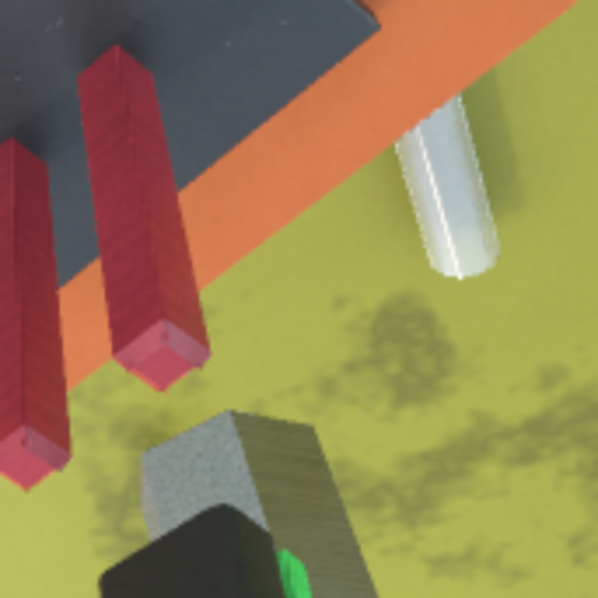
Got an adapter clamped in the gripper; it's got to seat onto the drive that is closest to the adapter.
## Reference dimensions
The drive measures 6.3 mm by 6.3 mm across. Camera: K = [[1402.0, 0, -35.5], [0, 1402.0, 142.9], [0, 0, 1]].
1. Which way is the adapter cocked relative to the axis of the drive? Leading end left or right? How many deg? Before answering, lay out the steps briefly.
Leading end at (224, 465)
10 mm back along its center line: (261, 582)
If it were straight, that would be at (246, 571)
The difference has a component of 13.3 px right
At about 14.16 px/mm, that's 13.3 / 14.16 = 0.9 mm
Its rear end leans asin(0.9 / 10) = 5° that way, so its leading end points left
So: left, 5°

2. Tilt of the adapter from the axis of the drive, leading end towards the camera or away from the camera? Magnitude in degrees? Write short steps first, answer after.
If it were straight, the adapter would be seen about 48° from end-on
It's seen about 58° from end-on
Its rear end leans 58 - 48 = 10° away from the camera, so its leading end points towards the camera
So: towards, 10°

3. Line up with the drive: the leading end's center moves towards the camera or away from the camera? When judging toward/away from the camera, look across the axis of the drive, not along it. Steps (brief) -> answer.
Leading end at (224, 465), drive at (164, 367)
Gap along the axis ≈ 14.0 mm
Pushed straight on, it lands at (199, 342)
Its miss has a component of 18.9 px towards the camera
Scale that way ≈ 8.59 px/mm
Offset = 18.9 / 8.59 = 2.2 mm
So: away

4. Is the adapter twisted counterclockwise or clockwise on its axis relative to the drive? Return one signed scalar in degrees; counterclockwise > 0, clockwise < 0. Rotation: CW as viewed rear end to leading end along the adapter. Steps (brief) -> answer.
Across its leading end, its midline runs from (145, 451) to (299, 478)
Matched to the drive, that would run from (164, 435) to (280, 493)
So it's rolled about 18° counterclockwise
So: 18
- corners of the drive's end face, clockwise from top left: (121, 368), (165, 335), (206, 365), (162, 397)
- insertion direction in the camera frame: [0.00, -0.56, 0.83]
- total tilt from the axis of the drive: 11°
